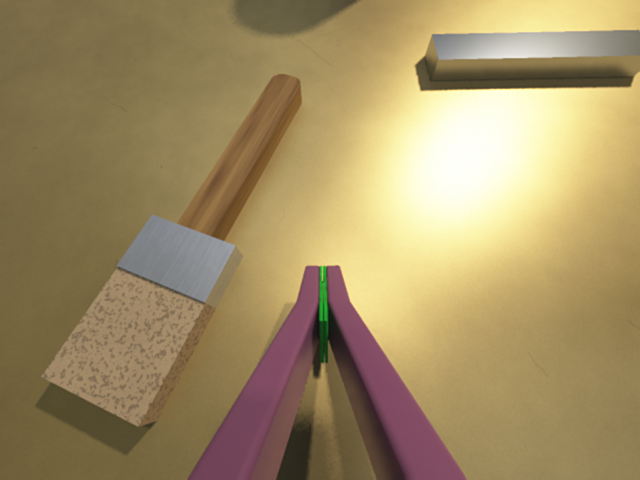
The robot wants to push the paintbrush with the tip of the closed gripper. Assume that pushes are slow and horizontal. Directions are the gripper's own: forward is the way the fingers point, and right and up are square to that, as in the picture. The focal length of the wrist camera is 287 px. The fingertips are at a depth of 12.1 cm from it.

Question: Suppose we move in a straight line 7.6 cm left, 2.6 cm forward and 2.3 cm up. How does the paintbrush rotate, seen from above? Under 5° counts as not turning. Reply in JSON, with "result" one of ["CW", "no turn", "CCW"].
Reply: {"result": "no turn"}

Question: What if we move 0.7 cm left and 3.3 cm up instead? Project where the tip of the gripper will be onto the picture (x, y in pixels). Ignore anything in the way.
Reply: (304, 209)

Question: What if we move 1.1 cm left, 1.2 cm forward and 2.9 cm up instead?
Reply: (296, 209)

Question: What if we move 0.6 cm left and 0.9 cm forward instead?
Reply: (309, 272)

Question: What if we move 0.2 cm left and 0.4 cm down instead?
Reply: (319, 292)
